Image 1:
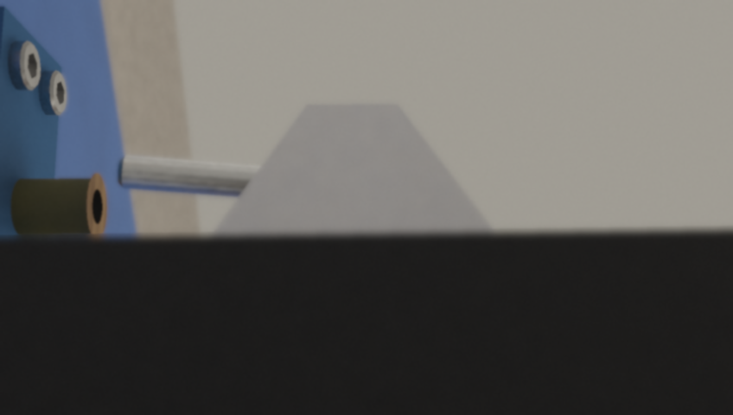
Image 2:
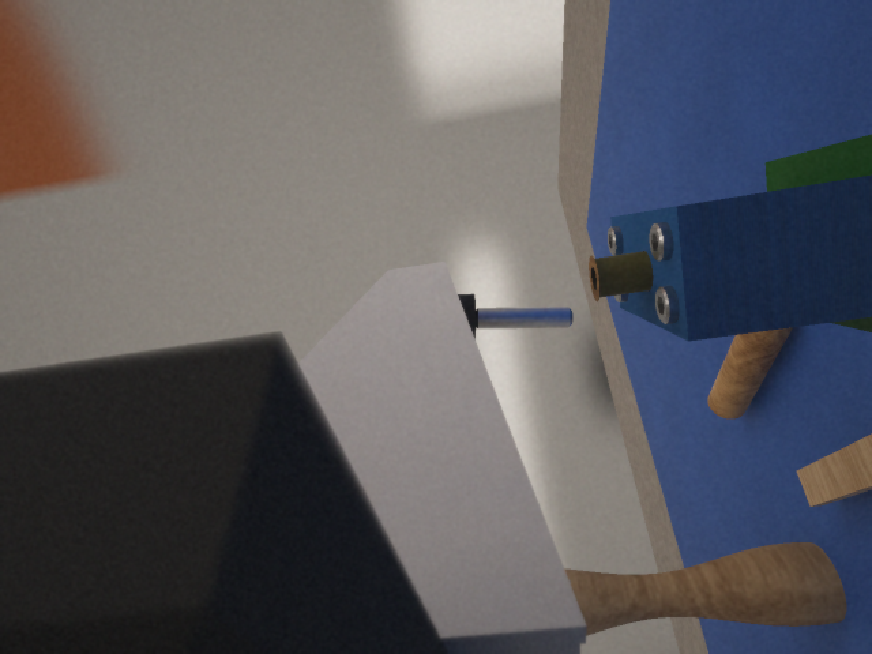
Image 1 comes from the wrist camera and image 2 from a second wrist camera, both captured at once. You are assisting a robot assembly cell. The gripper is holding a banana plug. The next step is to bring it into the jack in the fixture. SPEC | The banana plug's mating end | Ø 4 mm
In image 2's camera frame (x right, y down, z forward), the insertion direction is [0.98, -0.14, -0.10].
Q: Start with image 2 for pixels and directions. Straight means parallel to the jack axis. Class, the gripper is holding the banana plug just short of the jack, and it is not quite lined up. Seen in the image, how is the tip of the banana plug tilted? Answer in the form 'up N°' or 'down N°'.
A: down 7°

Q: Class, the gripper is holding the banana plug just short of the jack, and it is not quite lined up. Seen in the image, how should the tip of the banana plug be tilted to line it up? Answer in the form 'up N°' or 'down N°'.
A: up 7°

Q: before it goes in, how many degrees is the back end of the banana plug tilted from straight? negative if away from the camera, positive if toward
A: +5°

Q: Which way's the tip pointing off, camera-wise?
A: Away from the camera.

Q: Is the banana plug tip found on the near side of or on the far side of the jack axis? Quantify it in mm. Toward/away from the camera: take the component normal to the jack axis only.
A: Far side, 4 mm

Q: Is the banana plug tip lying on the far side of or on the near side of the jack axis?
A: Far side
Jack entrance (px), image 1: (97, 206)
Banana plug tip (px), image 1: (119, 171)
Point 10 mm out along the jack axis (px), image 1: (179, 205)
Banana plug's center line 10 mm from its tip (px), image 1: (207, 178)
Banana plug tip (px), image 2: (571, 317)
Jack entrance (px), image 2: (594, 278)
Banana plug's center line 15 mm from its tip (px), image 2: (490, 318)
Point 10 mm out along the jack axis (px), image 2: (538, 286)
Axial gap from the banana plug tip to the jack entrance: 4 mm
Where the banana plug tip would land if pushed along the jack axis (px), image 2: (595, 313)
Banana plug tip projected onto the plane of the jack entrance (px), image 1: (80, 171)
